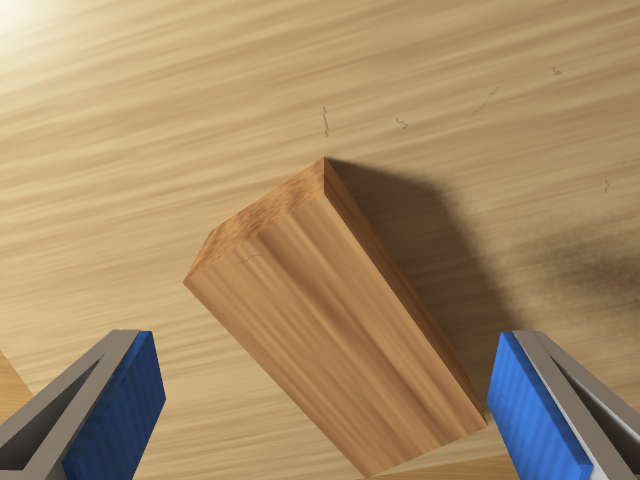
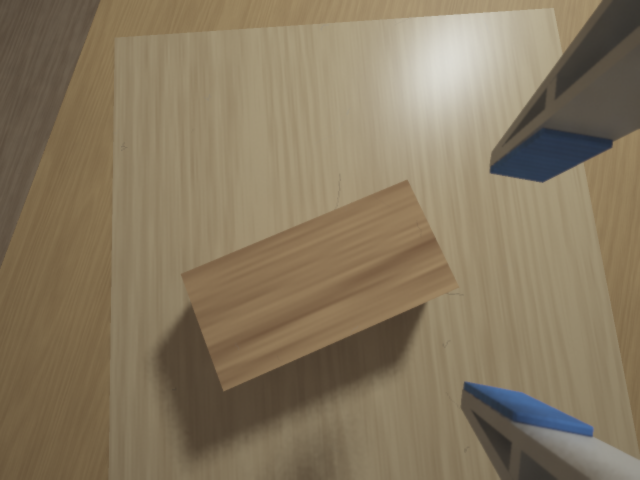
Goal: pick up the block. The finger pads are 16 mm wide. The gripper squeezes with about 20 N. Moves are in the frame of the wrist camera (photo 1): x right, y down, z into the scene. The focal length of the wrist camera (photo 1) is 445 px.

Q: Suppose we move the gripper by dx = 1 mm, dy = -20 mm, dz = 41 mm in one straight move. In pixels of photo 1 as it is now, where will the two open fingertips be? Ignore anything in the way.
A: (216, 249) and (435, 249)

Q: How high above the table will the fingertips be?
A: 57 mm

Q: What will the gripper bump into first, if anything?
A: Nothing

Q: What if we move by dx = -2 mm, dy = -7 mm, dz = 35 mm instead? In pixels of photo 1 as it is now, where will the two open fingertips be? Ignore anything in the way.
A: (199, 302) and (431, 303)

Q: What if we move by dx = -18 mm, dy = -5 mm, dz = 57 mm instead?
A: (168, 297) and (362, 297)

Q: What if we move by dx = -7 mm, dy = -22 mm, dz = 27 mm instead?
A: (169, 242) and (419, 242)
